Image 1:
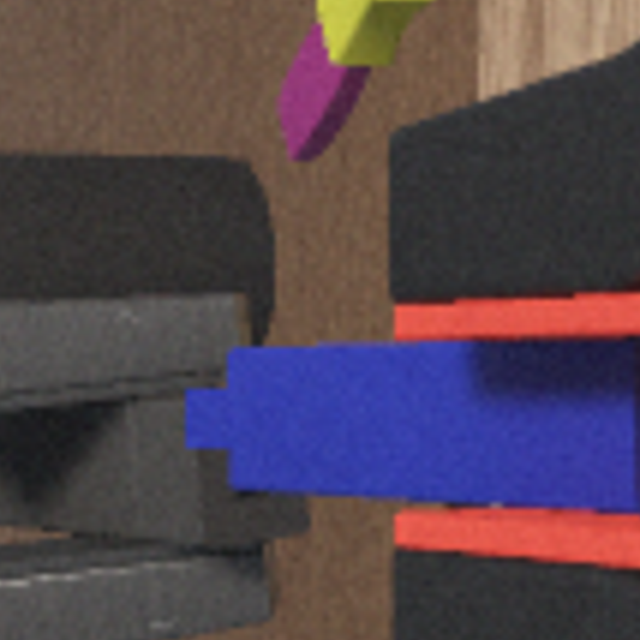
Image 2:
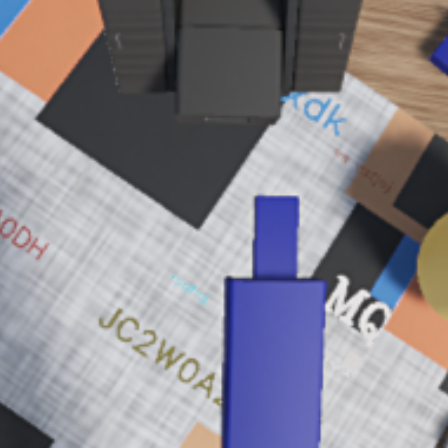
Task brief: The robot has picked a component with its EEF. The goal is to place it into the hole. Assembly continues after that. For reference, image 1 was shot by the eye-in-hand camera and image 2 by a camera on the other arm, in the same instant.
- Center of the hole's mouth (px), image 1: [252, 467]
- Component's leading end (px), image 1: [199, 417]
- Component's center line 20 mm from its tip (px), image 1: [361, 419]
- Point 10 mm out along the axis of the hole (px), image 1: [326, 471]
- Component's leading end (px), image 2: [276, 195]
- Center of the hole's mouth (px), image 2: [227, 120]
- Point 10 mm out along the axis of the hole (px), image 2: [225, 210]
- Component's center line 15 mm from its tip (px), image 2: [272, 345]
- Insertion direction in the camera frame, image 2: [0.02, -1.00, 0.05]
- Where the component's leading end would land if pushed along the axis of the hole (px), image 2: [278, 111]
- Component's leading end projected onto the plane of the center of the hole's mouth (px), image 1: [141, 416]
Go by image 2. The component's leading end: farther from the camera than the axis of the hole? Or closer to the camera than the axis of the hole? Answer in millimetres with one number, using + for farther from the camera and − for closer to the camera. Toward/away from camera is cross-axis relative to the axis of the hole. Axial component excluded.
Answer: -9
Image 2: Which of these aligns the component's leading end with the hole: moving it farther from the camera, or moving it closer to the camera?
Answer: Farther
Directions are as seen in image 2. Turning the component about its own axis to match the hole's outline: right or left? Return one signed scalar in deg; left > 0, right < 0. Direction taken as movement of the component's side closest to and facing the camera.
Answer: 4
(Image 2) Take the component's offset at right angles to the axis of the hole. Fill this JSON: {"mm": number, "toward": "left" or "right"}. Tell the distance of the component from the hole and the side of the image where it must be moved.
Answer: {"mm": 5, "toward": "left"}
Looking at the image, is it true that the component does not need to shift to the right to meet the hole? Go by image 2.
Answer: Yes
